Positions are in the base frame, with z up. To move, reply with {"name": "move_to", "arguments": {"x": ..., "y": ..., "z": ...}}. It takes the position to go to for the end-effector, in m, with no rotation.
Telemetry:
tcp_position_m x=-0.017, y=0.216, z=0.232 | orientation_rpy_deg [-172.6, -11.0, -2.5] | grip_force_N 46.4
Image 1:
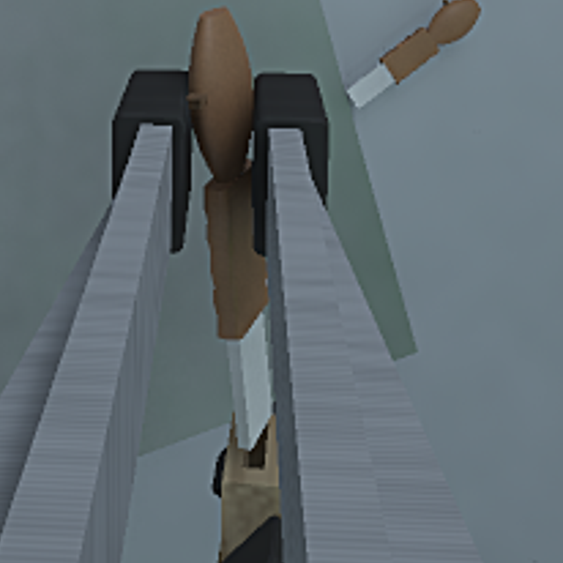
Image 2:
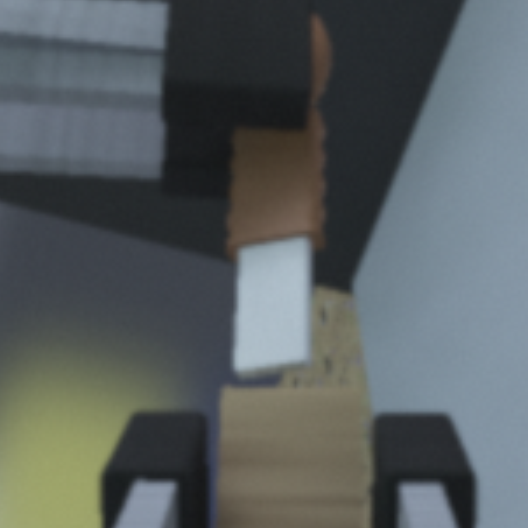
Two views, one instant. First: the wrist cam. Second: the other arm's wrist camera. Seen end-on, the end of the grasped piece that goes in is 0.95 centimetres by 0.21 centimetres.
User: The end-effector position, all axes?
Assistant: x=-0.017, y=0.216, z=0.232

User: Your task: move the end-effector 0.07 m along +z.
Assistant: {"name": "move_to", "arguments": {"x": -0.017, "y": 0.216, "z": 0.302}}
